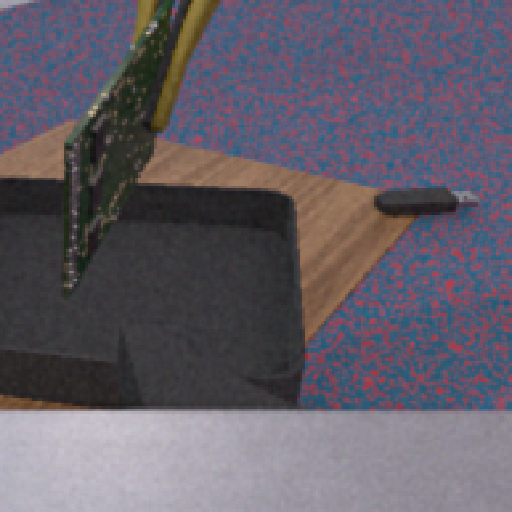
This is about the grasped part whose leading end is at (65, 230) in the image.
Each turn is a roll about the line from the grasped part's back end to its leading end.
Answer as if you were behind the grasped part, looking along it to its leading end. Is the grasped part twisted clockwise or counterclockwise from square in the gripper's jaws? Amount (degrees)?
counterclockwise, 9.7°
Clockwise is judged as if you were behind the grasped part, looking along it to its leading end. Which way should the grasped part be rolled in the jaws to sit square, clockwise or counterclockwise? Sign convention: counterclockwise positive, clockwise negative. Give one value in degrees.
-9.7
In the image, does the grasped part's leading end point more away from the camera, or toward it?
toward
